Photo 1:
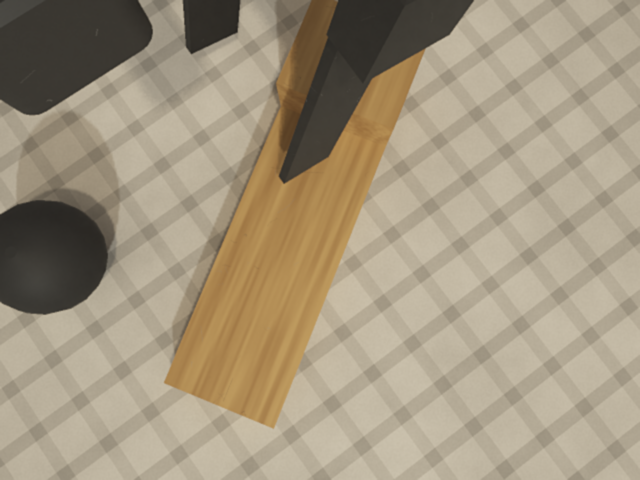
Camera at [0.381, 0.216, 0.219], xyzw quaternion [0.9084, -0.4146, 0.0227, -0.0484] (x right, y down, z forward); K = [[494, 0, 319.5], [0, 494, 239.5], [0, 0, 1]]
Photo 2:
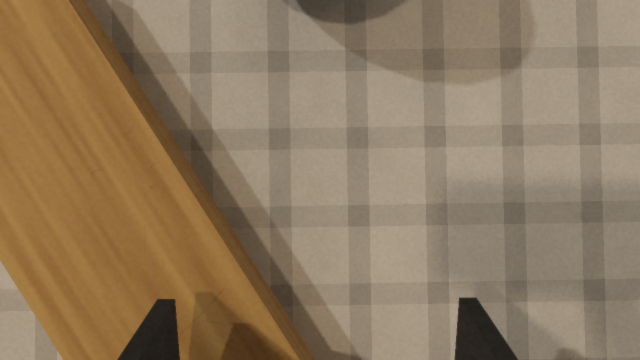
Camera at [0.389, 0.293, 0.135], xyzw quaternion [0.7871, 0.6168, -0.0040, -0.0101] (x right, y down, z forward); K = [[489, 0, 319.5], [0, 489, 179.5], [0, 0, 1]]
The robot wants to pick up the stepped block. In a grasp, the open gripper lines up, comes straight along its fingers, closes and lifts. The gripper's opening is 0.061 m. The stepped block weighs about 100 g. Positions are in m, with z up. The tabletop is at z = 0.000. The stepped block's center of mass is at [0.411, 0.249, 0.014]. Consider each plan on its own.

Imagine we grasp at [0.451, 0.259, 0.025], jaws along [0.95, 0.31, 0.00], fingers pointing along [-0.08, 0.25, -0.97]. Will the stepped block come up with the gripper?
Yes

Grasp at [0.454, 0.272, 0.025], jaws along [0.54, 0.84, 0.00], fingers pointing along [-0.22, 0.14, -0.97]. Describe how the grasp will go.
A finger hits the stepped block on the way in.

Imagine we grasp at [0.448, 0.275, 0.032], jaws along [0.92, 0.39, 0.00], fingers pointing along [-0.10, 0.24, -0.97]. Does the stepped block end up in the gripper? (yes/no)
yes

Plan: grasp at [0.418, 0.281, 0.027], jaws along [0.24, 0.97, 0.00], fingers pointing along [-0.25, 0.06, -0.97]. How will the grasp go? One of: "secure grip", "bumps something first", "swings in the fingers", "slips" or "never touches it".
slips

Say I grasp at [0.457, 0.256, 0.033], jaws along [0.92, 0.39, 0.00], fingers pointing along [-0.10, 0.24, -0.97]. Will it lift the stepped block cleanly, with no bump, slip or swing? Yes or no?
Yes

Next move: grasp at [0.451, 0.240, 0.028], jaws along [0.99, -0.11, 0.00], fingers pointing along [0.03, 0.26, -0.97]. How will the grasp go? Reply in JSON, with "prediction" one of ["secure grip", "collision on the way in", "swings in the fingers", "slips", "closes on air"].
{"prediction": "slips"}

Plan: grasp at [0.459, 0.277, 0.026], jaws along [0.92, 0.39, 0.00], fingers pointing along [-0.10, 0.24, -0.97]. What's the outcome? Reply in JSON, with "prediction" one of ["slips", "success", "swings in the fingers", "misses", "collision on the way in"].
{"prediction": "success"}

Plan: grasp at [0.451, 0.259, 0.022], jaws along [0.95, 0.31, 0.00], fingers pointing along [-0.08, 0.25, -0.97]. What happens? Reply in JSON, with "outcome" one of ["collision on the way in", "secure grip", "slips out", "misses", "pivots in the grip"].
{"outcome": "secure grip"}

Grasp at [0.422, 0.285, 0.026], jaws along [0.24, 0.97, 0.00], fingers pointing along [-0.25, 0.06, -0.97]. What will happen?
It slips out as the fingers close.

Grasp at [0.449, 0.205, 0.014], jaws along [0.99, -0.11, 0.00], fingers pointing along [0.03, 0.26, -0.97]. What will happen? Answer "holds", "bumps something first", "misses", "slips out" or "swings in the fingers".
misses
